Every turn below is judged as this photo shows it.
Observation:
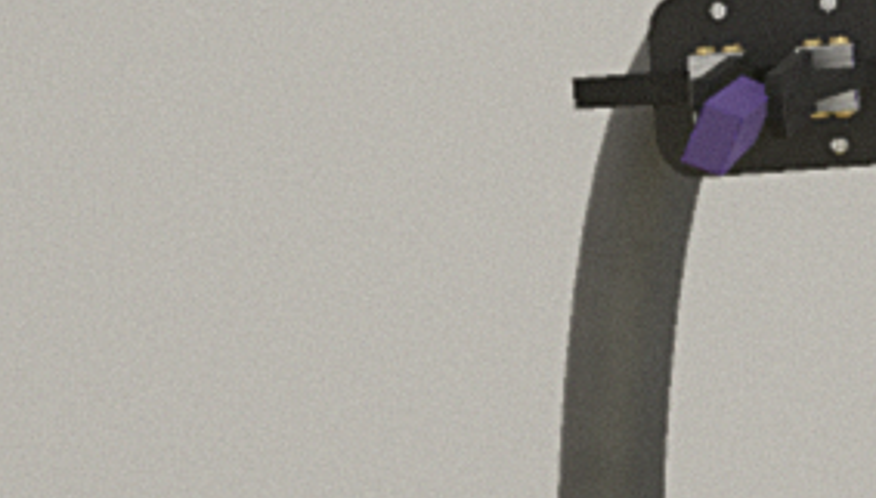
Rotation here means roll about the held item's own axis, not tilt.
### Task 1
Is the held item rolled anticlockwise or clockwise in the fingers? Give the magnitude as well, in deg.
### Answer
26.9° clockwise

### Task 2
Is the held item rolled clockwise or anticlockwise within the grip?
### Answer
Clockwise
